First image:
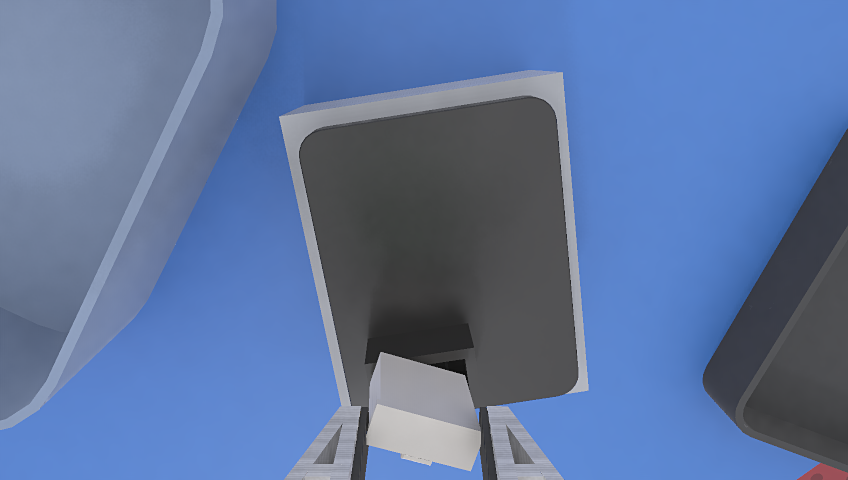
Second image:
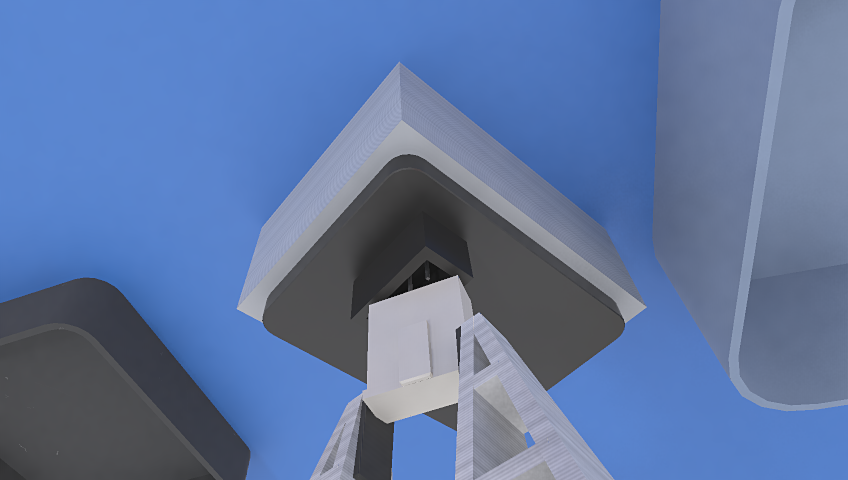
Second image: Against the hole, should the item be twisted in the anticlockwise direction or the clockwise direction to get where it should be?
anticlockwise
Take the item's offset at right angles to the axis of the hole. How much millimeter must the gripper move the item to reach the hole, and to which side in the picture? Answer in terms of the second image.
2.0 mm to the left
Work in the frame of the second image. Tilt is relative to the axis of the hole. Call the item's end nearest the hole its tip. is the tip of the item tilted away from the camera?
no
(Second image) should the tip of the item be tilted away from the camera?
yes
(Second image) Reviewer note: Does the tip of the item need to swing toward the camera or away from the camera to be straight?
The tip needs to swing 3.3° away from the camera.
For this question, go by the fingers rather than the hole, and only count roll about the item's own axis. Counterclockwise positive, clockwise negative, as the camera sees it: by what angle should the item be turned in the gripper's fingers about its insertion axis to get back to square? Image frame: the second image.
18.4°
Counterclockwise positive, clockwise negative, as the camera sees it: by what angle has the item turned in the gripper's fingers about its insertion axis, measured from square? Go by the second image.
-18.4°
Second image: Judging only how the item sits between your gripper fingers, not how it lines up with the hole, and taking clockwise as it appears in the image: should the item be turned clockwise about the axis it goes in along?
No
